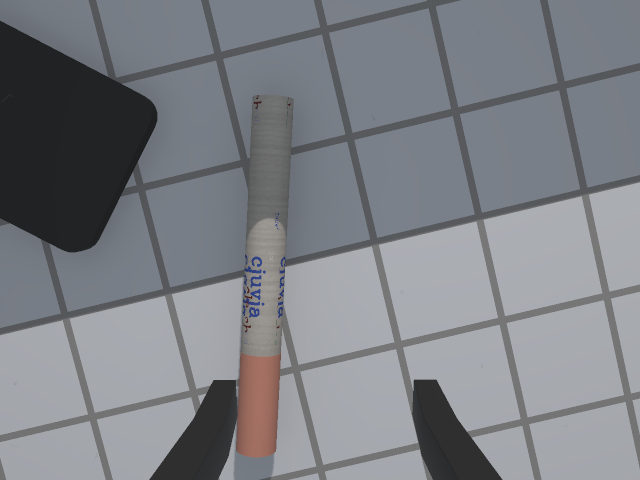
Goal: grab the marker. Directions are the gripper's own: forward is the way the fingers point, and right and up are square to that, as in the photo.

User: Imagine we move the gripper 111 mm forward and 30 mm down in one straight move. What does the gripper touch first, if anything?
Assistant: The marker

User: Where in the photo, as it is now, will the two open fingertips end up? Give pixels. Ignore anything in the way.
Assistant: (271, 317) and (376, 316)

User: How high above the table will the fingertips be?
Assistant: -23 mm
